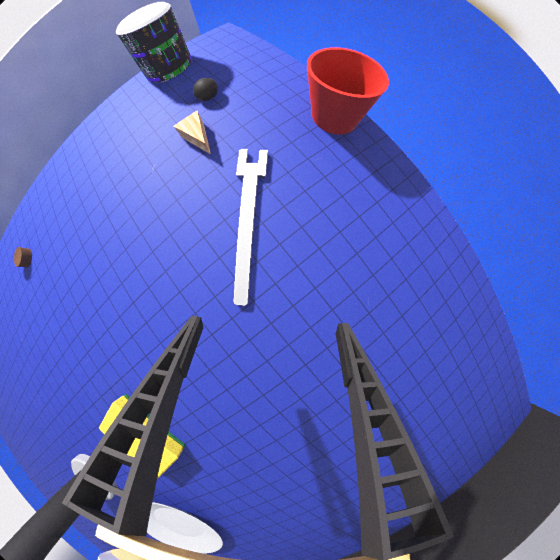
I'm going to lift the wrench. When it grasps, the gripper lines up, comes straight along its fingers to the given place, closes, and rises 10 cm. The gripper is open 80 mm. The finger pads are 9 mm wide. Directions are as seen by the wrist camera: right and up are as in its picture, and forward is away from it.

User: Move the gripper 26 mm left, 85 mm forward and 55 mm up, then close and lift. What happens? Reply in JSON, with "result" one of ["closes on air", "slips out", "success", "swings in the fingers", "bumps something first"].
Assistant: {"result": "success"}

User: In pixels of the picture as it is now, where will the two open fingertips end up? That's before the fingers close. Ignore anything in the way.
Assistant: (204, 248) and (288, 250)
